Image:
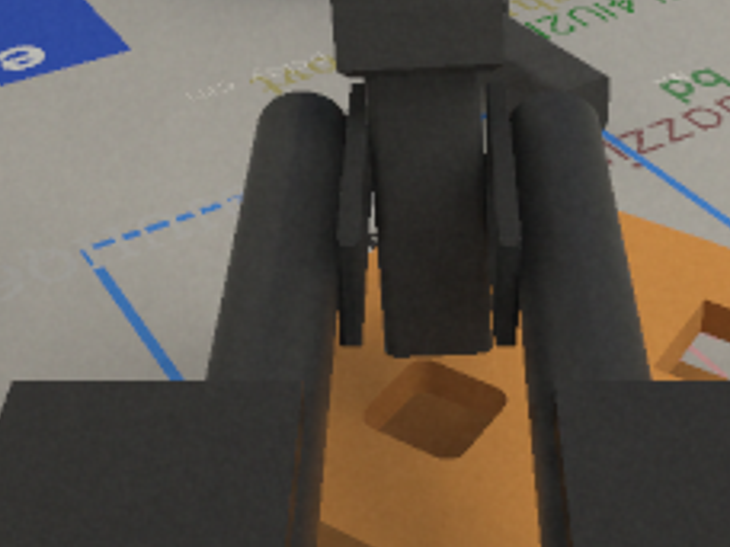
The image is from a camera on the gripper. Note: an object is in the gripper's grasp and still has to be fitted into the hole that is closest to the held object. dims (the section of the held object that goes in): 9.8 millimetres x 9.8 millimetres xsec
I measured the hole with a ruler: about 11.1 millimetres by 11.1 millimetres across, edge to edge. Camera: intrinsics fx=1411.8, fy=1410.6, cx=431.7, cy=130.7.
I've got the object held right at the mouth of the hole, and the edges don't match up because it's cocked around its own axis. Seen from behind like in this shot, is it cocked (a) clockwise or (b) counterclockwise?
b

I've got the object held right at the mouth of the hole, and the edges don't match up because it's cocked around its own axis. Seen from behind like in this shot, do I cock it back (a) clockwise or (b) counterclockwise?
a

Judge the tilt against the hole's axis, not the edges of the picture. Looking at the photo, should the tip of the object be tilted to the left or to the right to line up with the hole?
To the left.

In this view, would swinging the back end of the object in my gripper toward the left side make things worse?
Yes

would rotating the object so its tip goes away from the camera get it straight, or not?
yes

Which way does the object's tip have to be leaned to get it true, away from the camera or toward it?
Away

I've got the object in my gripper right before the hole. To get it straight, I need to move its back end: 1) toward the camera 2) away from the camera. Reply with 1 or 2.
1
